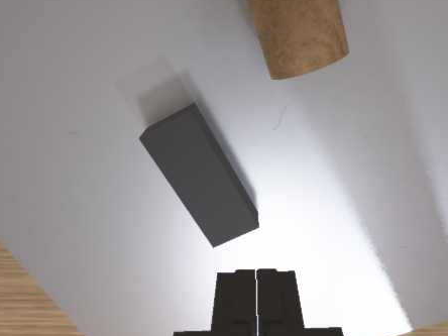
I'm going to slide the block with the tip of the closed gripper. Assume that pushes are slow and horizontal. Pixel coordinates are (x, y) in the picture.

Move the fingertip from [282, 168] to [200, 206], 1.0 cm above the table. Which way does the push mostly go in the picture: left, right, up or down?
left

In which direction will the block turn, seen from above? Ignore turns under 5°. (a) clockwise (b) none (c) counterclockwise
a
